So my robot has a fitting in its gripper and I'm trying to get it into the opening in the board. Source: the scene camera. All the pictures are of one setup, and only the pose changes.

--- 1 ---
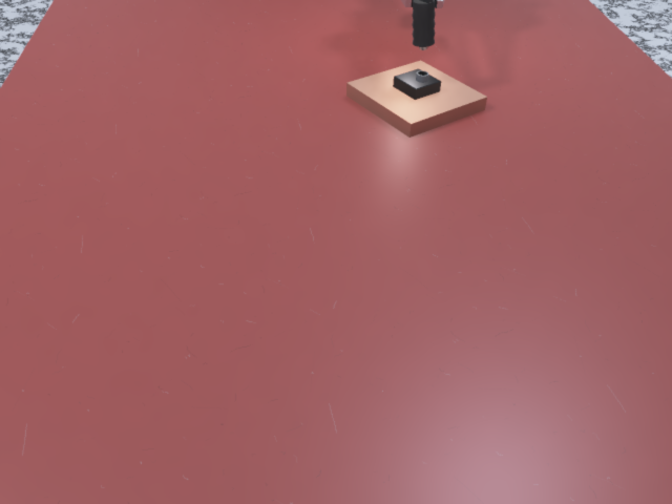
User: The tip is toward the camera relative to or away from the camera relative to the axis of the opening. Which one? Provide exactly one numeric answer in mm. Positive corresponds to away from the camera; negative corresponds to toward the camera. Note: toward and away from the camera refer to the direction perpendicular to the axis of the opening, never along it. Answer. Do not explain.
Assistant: 16.9

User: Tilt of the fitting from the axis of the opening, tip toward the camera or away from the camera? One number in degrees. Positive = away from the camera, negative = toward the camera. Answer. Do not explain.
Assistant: 0
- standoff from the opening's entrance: 15.6 mm

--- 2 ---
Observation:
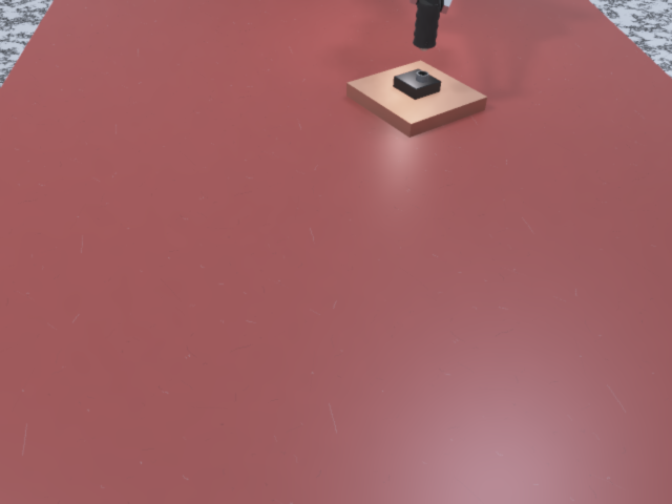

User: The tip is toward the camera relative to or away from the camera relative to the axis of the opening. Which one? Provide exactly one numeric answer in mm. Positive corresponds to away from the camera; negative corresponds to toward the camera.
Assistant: -4.3

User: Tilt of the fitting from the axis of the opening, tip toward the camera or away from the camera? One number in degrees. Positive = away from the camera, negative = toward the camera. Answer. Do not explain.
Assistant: 5
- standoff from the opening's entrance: 24.2 mm

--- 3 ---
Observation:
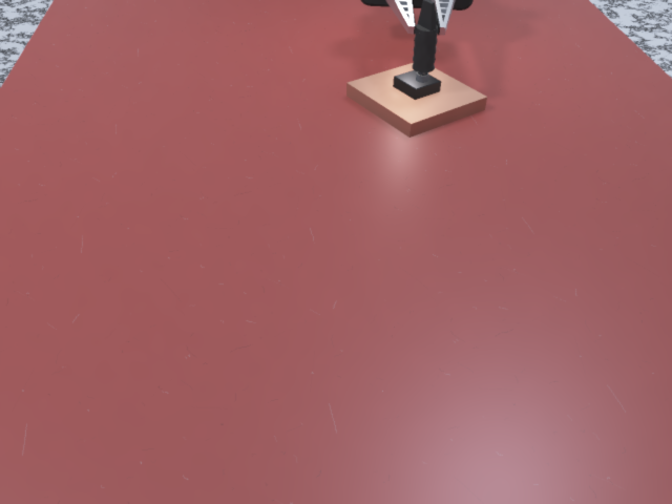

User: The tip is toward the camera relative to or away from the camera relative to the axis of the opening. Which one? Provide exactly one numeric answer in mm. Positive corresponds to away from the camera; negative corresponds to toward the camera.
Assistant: 0.0

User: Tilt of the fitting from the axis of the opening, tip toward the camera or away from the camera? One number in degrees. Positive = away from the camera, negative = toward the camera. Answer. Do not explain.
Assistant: 3
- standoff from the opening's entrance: 0.4 mm
